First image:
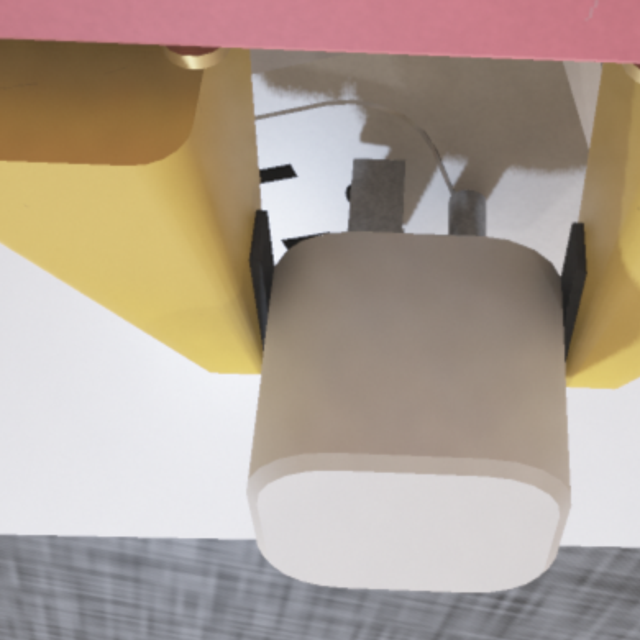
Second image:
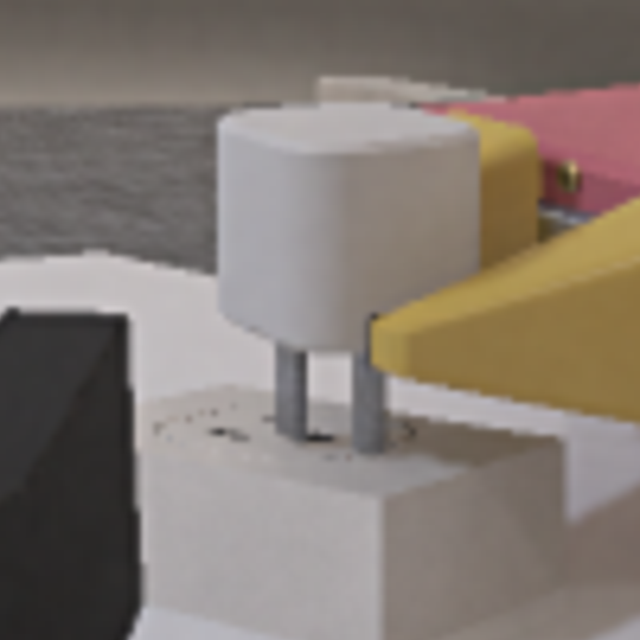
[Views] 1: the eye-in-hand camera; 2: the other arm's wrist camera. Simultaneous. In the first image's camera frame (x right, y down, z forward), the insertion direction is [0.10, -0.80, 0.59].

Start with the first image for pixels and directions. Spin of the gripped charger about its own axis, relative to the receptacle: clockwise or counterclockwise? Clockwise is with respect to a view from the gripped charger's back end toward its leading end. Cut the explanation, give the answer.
clockwise
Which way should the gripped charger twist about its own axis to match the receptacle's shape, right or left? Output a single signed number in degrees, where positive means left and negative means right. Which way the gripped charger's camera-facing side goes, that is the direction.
21
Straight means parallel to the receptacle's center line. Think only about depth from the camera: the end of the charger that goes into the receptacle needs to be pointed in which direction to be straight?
Away from the camera
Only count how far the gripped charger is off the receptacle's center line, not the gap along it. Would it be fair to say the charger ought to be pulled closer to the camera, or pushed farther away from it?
pushed
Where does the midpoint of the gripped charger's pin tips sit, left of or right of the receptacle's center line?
right
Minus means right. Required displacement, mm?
11.8 mm
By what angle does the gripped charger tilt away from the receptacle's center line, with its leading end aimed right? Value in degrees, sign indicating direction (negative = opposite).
-4
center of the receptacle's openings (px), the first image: (325, 203)
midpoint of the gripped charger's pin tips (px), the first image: (420, 197)
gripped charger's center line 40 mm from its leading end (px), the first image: (409, 482)
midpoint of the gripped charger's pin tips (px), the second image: (348, 441)
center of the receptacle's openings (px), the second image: (283, 431)
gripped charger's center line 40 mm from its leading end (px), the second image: (347, 166)
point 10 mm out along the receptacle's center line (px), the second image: (283, 365)
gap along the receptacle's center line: 0.7 mm
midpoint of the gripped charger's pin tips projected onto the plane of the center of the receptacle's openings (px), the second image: (348, 446)
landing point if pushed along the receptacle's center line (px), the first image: (421, 193)
